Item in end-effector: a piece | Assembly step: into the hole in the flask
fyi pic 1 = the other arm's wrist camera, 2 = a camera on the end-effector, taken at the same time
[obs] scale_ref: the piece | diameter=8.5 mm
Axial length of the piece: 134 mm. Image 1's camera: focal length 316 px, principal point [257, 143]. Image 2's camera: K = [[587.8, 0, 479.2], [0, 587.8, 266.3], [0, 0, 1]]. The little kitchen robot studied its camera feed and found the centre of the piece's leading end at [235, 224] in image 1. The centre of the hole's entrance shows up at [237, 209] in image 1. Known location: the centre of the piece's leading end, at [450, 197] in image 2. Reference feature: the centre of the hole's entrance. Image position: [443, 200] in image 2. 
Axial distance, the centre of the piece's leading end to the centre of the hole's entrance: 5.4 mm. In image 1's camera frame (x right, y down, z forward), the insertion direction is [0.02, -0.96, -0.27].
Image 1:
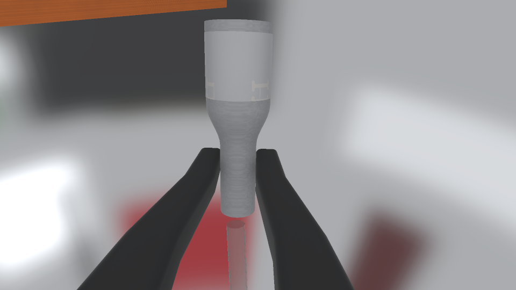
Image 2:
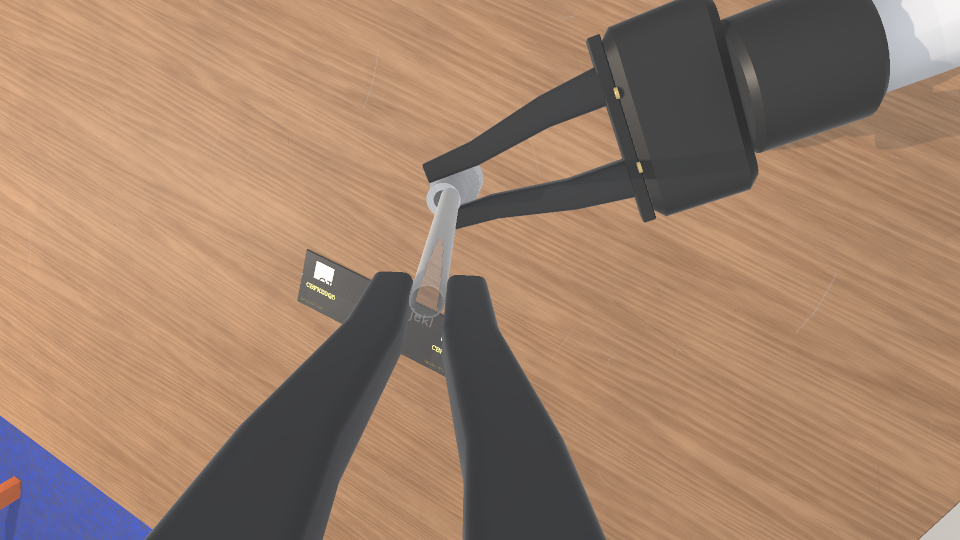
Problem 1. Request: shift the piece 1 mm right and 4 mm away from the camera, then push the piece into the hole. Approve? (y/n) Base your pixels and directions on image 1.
No. Swing the piece's back end 3 degrees left and 4 degrees away from the camera, pivoting on its tip. Then make that move, and push it straight in.
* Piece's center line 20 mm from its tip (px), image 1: [237, 263]
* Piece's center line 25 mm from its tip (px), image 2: [447, 208]
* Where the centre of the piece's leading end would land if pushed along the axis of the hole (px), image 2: [451, 195]
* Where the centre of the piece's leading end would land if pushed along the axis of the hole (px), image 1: [235, 213]
